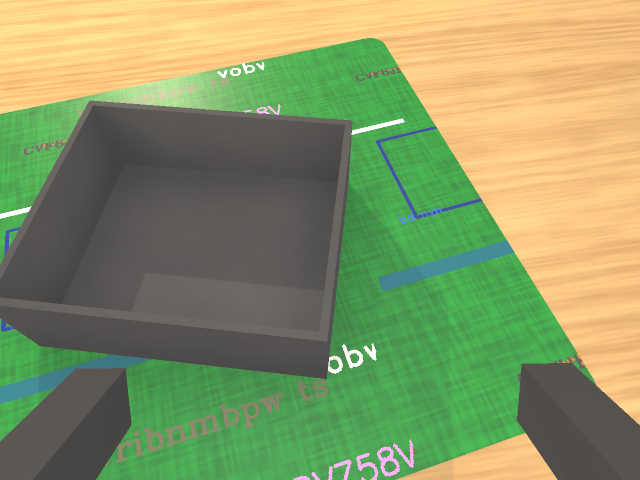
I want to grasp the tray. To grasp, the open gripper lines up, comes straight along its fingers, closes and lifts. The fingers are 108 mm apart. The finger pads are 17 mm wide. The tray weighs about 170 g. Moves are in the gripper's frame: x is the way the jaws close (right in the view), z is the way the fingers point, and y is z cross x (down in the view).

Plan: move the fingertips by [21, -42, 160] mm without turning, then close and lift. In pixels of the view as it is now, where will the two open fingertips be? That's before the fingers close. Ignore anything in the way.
[265, 184] and [450, 182]

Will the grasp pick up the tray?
Yes
